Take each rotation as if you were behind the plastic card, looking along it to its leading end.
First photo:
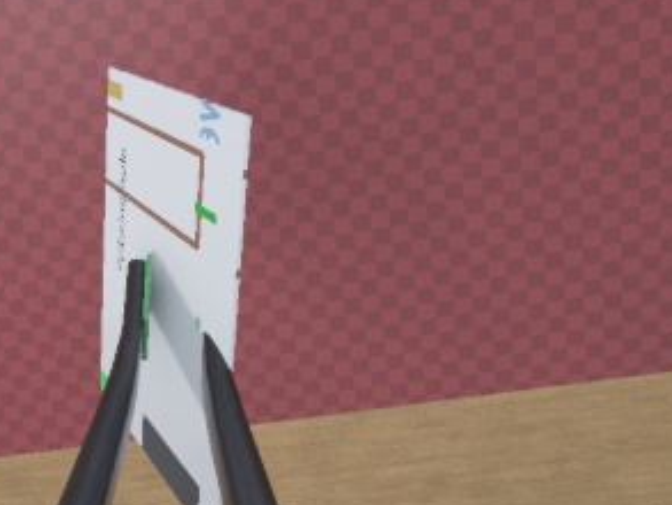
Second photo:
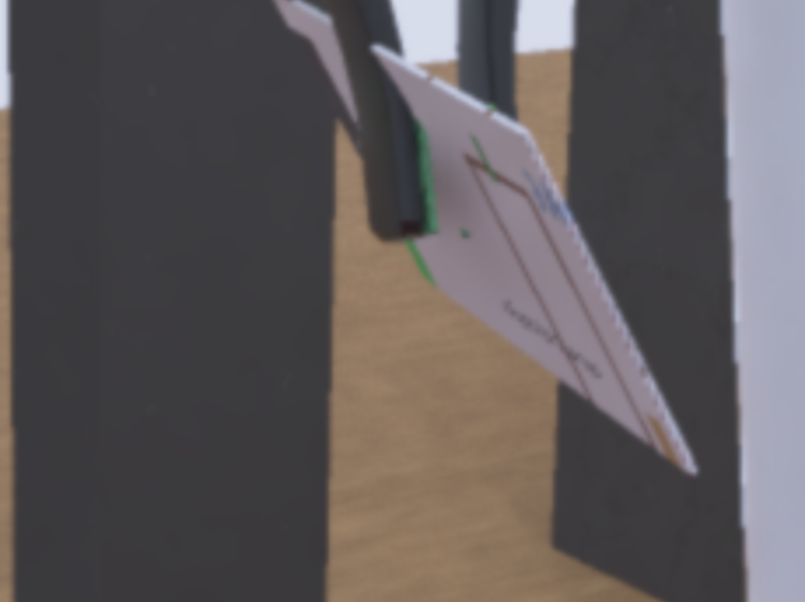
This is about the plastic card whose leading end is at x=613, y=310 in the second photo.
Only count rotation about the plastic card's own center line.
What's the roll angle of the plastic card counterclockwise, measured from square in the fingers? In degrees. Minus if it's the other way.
-30
